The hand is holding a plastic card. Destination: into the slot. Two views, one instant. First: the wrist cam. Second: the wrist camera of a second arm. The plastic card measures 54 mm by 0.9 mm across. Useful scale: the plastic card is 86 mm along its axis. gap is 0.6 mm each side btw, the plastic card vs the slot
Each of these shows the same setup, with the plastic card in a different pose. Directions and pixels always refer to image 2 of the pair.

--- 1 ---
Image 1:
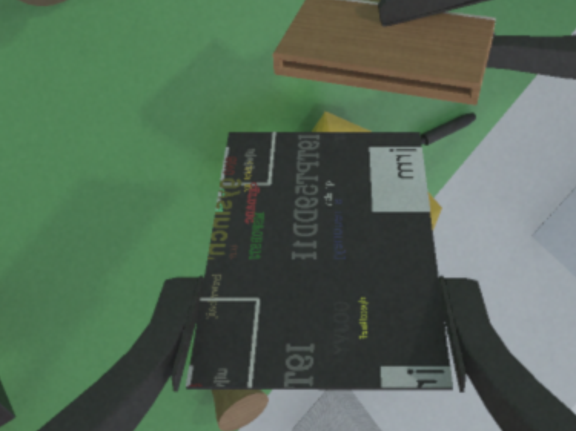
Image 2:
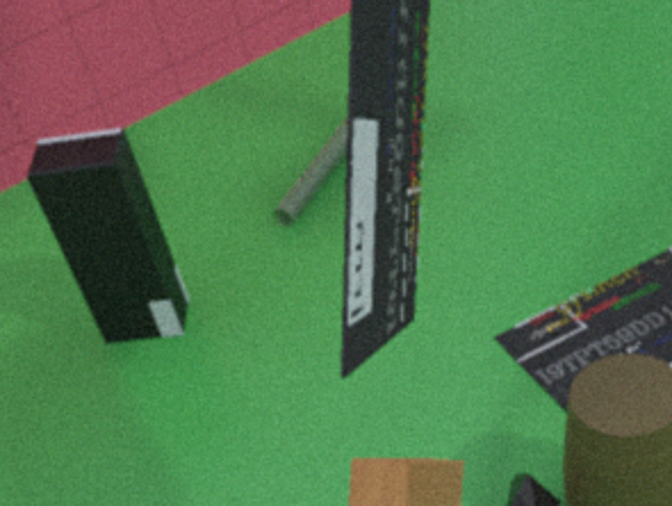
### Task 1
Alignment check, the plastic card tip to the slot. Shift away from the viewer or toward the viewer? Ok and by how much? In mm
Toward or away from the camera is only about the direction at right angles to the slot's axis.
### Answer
11.2 mm toward
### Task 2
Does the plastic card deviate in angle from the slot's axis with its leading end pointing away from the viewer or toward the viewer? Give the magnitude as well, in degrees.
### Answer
15° away
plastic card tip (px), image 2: (382, 345)
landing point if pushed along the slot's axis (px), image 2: (374, 455)

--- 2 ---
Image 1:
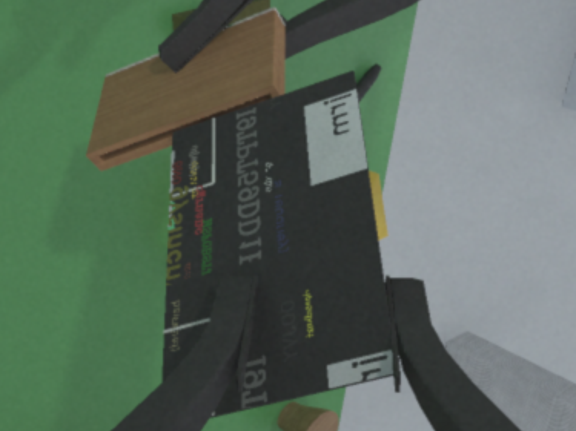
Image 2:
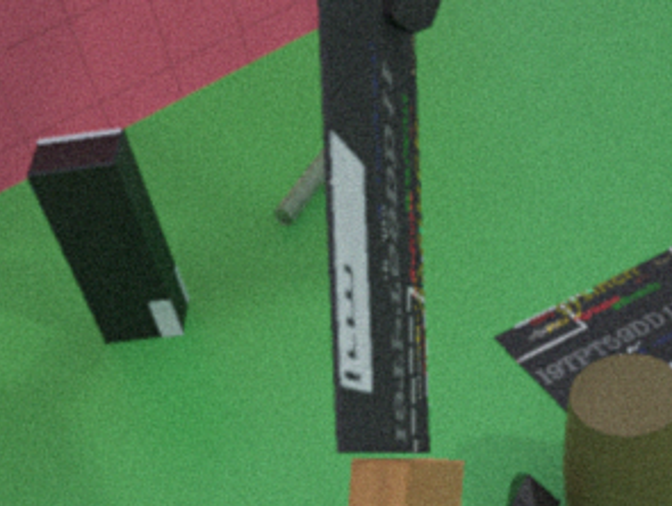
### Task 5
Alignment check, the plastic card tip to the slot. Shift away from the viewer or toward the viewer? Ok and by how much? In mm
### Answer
24.5 mm away
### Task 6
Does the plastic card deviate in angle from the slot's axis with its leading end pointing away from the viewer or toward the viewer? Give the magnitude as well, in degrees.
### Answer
1° toward
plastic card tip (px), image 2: (391, 453)
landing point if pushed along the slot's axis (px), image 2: (391, 460)

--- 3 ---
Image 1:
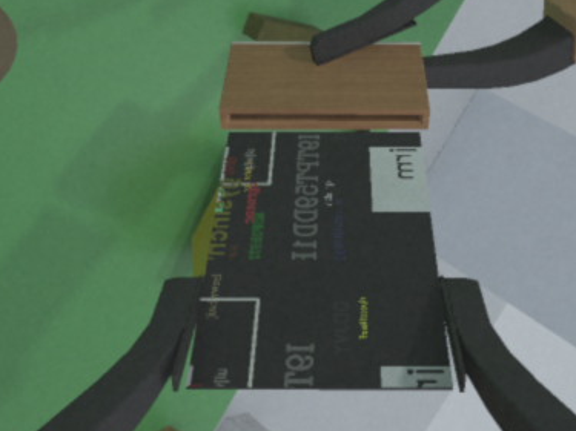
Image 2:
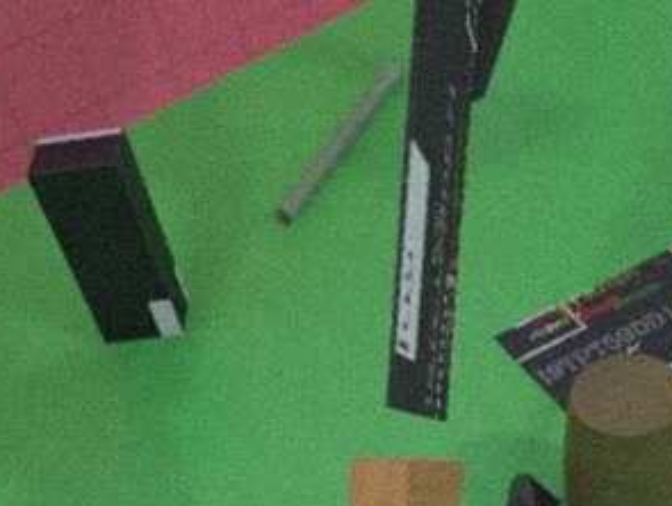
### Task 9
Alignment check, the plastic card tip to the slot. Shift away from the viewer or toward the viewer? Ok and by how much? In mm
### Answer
0.0 mm
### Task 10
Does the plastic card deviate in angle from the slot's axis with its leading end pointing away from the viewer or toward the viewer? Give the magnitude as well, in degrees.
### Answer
0°
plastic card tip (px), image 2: (420, 415)
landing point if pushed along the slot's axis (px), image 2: (417, 459)

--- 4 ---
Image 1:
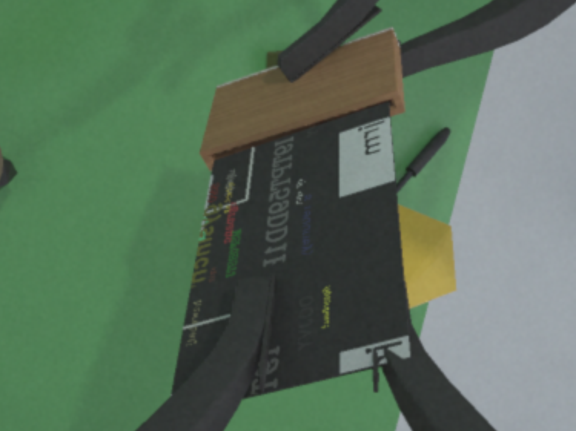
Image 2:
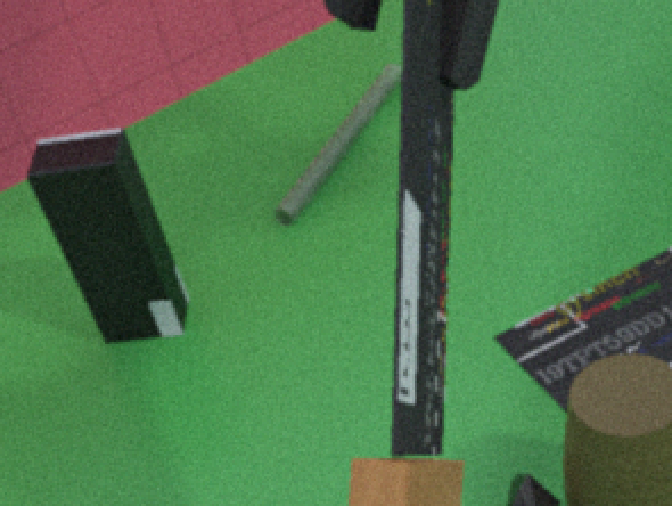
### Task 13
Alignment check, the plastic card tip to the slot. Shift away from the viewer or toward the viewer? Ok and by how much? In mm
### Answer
0.0 mm
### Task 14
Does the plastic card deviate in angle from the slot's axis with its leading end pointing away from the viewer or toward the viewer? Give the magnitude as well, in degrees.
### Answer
0°
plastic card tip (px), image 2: (420, 455)
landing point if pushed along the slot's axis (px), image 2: (420, 459)

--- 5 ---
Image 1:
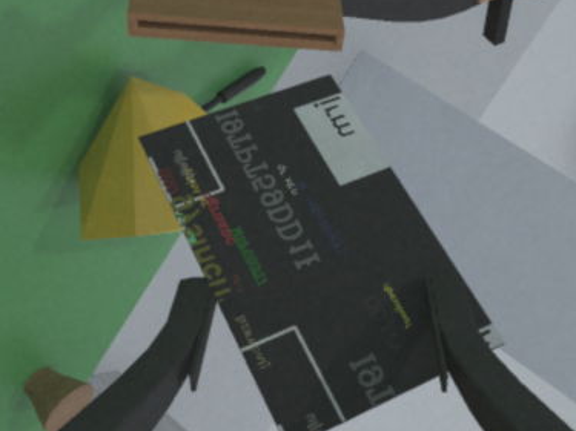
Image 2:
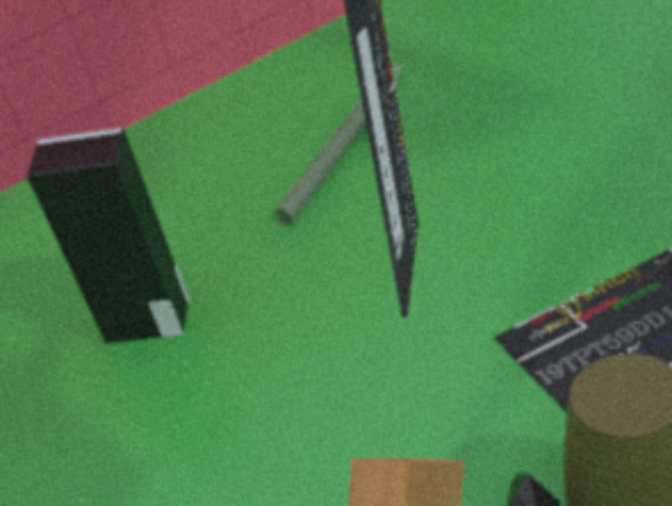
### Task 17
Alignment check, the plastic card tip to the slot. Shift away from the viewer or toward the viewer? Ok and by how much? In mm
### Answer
0.4 mm toward
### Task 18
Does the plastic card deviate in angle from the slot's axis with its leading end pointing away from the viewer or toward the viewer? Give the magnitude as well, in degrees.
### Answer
23° away
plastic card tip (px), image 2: (411, 264)
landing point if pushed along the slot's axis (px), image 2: (397, 458)
